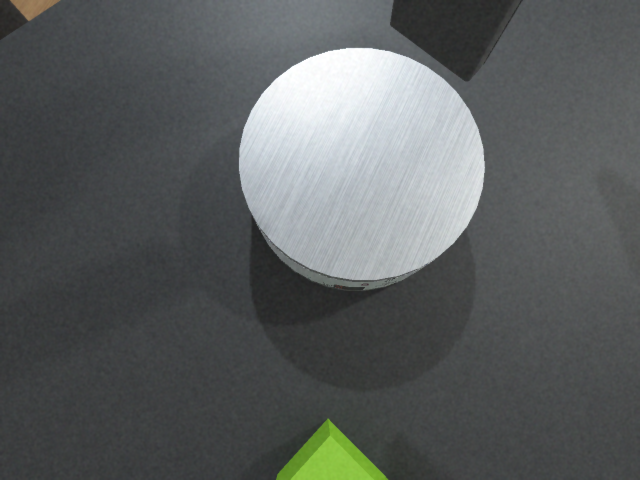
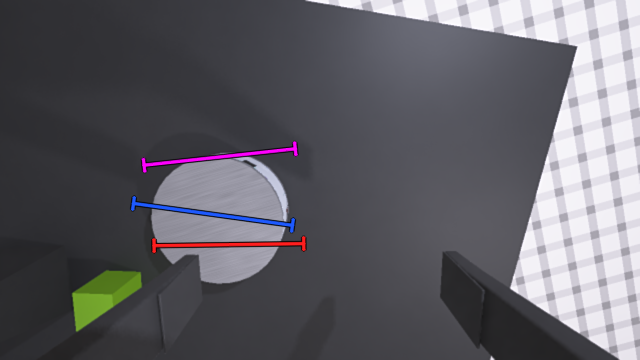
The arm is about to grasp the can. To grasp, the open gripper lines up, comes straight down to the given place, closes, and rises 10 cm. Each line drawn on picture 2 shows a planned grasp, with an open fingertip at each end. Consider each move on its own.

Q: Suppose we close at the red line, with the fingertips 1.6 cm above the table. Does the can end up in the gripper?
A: Yes

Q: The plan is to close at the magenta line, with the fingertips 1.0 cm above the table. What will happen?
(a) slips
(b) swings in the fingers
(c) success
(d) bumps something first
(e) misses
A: a

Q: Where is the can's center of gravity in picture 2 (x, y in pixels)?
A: (225, 214)
